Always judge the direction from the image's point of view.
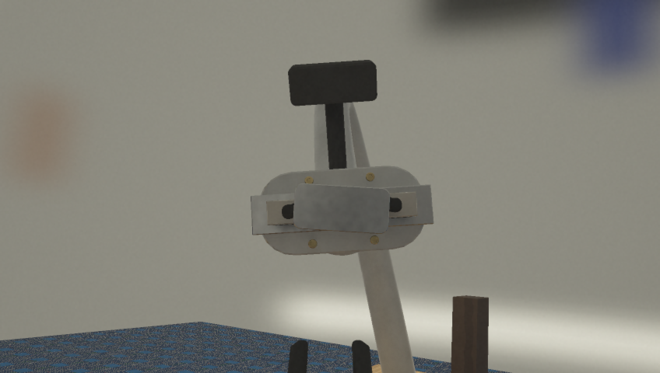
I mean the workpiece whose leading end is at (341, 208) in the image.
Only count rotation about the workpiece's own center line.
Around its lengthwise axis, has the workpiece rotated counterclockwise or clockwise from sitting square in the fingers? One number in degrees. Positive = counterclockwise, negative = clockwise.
-7
